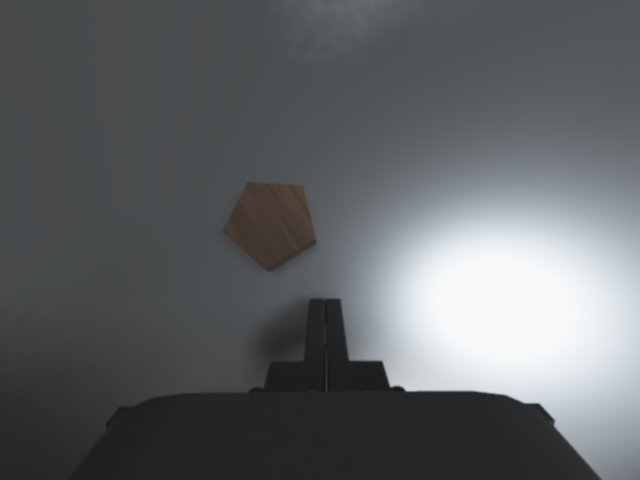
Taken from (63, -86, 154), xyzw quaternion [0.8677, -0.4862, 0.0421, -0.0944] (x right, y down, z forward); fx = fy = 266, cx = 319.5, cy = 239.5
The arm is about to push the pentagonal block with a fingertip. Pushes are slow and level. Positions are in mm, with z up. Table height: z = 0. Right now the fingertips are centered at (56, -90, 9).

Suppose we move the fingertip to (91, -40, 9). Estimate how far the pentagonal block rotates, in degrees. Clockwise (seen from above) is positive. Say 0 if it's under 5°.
-21

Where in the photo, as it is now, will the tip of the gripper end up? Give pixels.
(282, 210)

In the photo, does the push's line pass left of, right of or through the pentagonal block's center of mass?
Right of it
